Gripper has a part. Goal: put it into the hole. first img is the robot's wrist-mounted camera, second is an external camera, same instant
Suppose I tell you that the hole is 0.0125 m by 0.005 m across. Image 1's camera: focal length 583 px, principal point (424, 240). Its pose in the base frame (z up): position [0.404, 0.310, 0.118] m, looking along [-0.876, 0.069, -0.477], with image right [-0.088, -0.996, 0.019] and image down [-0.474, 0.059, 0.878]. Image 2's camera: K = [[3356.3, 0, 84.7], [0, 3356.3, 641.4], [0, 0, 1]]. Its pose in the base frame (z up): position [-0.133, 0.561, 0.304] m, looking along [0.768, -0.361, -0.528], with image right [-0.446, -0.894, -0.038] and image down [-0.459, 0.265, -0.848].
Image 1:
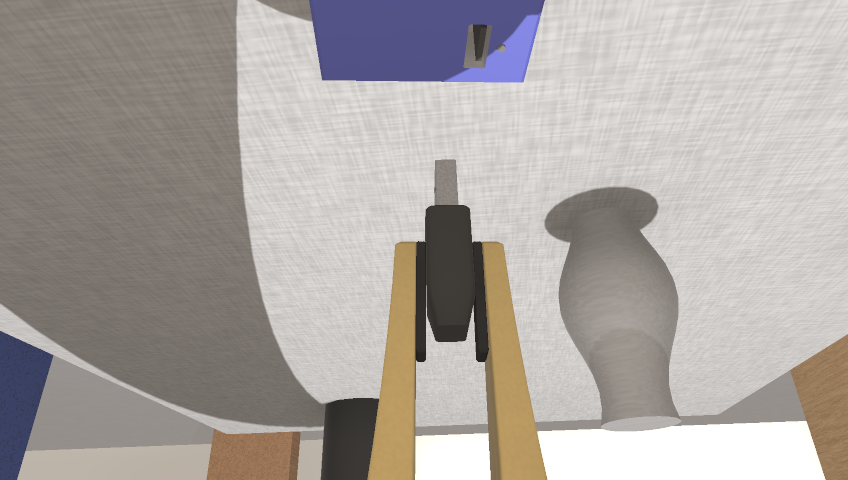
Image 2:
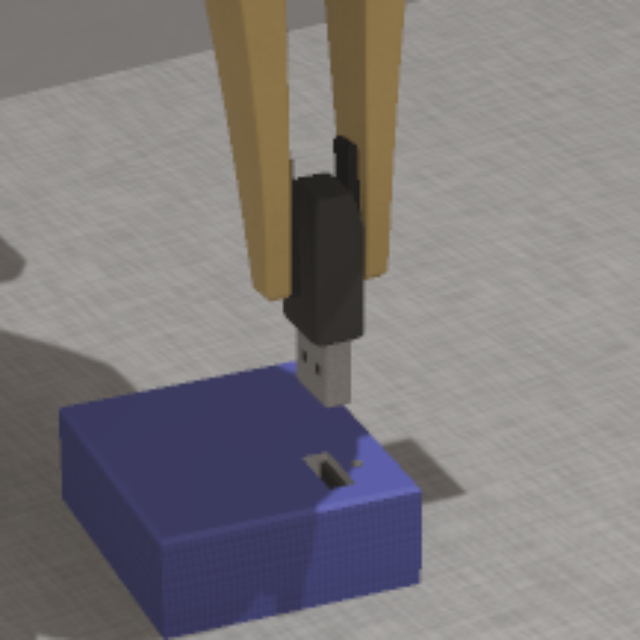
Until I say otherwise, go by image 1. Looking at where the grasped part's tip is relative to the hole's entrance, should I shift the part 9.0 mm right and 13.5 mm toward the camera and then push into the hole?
Not yet. Roll the part 2 degrees clockwise, as seen from its tail end. Then make that move, and slide it straight in.
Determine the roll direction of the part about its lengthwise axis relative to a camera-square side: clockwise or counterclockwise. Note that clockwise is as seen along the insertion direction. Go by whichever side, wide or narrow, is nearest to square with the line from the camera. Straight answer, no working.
Clockwise
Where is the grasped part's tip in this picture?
(444, 175)
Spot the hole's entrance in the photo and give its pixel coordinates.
(477, 47)
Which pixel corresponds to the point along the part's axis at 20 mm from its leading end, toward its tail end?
(448, 255)
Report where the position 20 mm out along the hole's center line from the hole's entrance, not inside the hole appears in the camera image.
(483, 117)
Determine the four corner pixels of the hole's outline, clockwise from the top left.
(469, 24), (492, 24), (484, 68), (463, 68)
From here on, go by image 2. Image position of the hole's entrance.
(328, 470)
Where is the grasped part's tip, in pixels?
(323, 391)
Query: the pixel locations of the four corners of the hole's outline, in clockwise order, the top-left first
(301, 457), (328, 451), (356, 483), (329, 489)
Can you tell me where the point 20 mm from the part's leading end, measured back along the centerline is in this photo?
(323, 282)
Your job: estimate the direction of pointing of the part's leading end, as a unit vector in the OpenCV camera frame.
[0.04, 0.85, 0.53]
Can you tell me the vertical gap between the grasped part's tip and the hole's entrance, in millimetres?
24.1 mm
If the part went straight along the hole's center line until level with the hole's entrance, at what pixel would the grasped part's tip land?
(323, 516)
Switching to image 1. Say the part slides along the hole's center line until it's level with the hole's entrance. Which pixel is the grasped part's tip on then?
(441, 93)
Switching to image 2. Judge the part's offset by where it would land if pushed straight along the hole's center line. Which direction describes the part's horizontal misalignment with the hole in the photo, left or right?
Left
